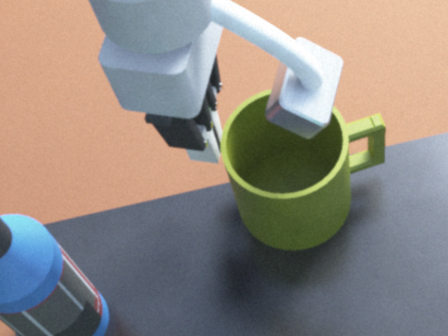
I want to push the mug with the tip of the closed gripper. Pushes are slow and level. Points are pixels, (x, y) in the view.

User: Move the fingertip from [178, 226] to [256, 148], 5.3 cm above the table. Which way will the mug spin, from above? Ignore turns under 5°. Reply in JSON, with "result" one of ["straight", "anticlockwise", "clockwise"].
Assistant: {"result": "clockwise"}
